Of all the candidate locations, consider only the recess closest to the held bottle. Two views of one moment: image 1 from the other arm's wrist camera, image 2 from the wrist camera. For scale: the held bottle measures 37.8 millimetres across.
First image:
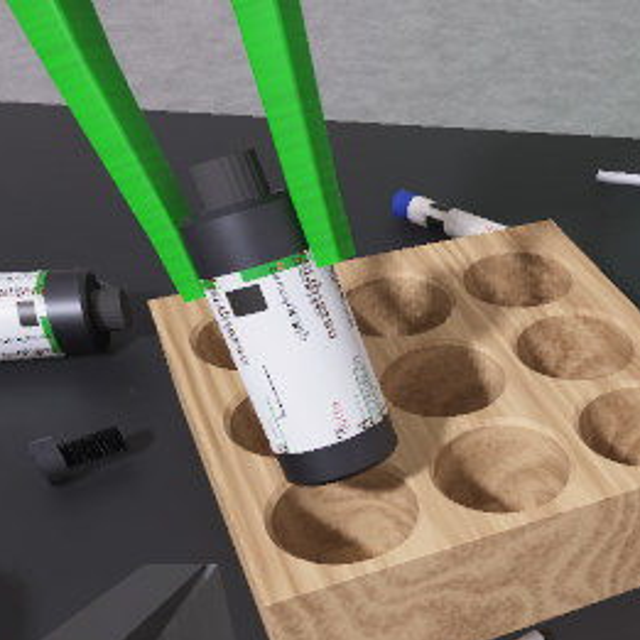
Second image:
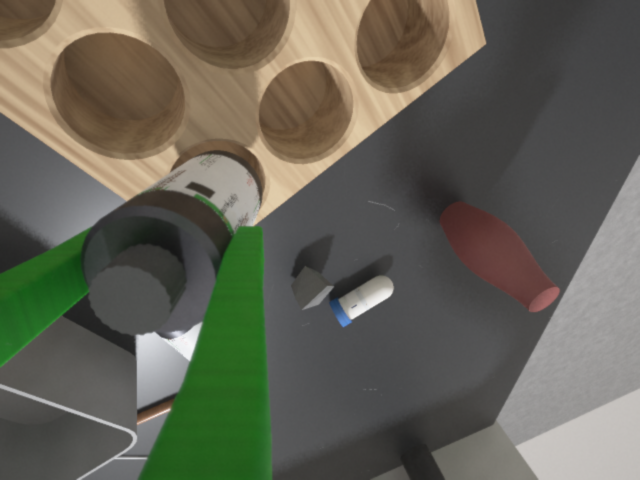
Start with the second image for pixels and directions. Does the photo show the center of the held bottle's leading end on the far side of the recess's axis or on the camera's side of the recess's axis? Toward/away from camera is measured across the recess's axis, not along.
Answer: camera's side
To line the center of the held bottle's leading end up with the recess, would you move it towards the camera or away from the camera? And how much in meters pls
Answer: away, 0.0064 m
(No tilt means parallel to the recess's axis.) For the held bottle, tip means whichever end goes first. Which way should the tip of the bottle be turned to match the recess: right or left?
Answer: Left
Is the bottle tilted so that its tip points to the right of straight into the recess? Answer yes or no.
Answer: yes
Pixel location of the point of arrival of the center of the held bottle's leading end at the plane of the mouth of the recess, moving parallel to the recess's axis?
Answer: (217, 176)
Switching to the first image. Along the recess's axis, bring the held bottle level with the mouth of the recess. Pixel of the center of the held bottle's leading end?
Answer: (350, 495)
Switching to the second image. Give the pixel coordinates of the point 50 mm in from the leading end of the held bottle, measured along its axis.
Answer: (188, 231)
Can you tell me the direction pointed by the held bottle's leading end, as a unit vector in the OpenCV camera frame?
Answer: [0.00, -0.38, 0.92]
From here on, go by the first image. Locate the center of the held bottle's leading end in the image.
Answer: (344, 464)
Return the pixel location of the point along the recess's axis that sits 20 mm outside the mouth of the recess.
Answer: (335, 461)
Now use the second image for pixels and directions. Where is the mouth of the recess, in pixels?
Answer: (219, 187)
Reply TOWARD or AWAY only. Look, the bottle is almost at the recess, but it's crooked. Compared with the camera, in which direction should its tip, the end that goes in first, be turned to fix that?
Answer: TOWARD
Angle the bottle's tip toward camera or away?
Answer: toward
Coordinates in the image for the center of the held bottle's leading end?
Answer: (221, 190)
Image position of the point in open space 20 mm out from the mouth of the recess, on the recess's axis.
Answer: (226, 210)
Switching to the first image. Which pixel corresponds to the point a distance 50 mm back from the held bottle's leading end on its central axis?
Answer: (283, 312)
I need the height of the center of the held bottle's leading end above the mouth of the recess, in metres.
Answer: 0.0135 m
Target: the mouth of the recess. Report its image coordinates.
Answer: (344, 508)
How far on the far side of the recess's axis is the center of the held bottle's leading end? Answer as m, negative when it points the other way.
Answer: 0.0059
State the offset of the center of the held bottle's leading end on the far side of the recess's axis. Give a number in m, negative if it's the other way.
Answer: 0.0059
